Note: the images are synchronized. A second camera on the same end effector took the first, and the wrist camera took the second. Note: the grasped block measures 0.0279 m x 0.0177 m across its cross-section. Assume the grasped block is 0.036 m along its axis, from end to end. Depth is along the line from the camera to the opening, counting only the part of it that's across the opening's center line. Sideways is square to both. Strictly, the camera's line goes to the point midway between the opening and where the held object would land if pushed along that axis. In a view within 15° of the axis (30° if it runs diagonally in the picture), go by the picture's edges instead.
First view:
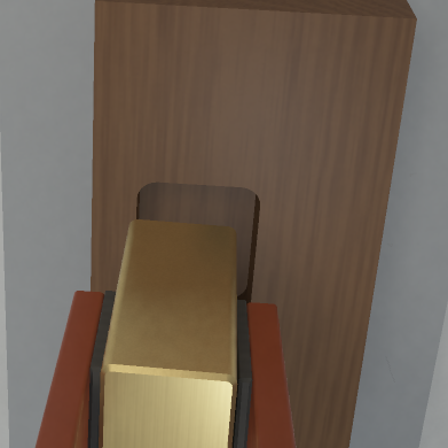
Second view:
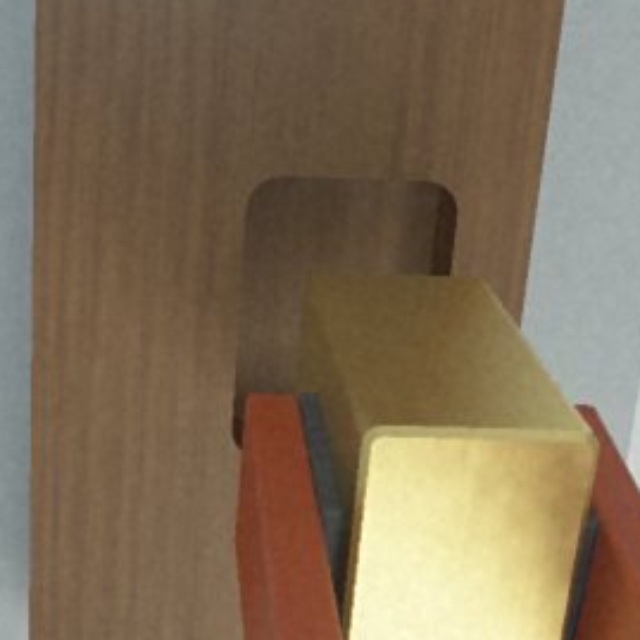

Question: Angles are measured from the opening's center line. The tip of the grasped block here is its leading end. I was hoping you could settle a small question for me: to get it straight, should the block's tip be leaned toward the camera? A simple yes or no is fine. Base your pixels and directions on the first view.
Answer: Yes
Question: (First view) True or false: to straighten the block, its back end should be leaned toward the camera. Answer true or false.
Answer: false
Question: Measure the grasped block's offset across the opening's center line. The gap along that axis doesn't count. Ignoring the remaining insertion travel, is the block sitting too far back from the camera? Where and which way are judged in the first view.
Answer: No.
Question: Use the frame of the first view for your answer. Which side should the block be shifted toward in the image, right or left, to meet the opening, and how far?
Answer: Right, 3 mm
